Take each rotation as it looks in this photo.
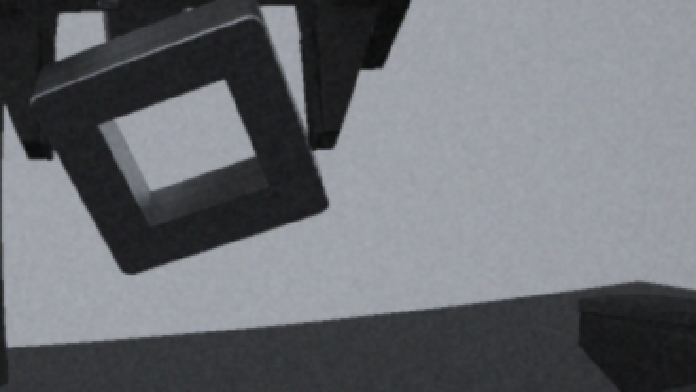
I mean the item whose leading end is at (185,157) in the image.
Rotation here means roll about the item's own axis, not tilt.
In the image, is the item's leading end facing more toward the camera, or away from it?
toward
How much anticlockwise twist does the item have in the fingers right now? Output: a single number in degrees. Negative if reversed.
20
